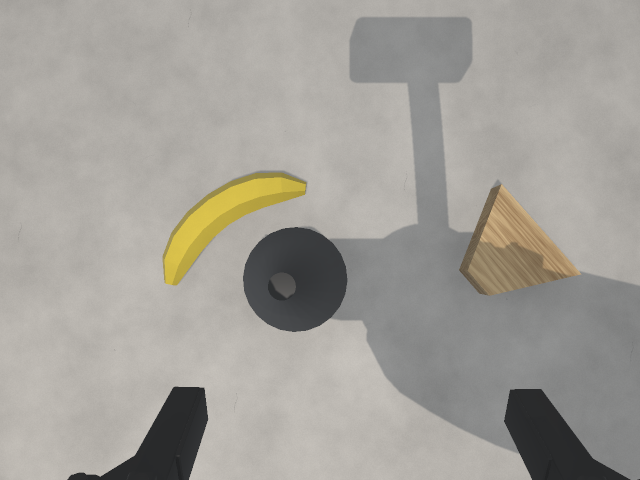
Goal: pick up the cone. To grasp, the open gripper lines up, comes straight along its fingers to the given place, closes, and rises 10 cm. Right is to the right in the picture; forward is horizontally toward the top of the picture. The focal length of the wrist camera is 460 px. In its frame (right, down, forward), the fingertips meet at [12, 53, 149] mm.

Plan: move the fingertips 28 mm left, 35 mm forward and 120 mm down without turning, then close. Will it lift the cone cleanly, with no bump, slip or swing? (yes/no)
yes
